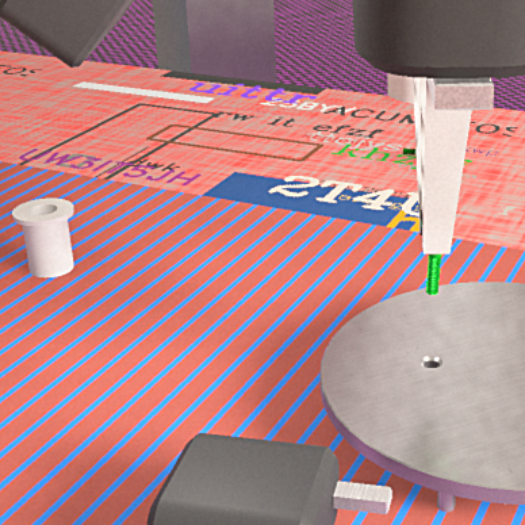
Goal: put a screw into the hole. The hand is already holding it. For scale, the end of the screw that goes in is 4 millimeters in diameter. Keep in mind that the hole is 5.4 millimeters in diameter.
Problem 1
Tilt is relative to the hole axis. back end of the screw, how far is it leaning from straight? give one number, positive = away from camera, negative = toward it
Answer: -6°
